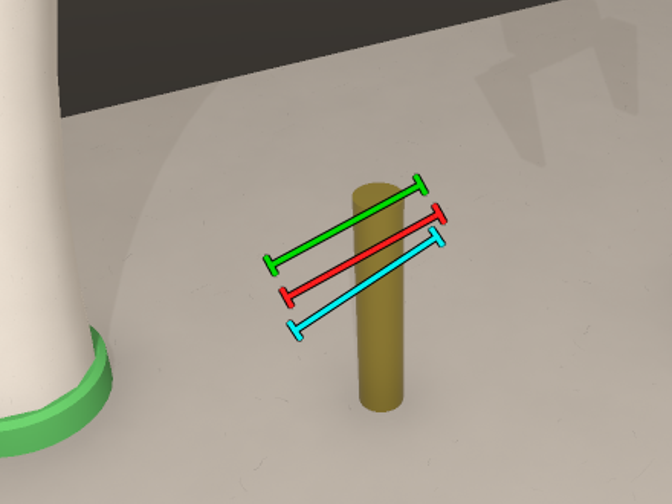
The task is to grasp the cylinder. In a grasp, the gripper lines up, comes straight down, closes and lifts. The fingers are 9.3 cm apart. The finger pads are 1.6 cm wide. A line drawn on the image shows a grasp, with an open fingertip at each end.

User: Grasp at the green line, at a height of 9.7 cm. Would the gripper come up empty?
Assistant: Yes.
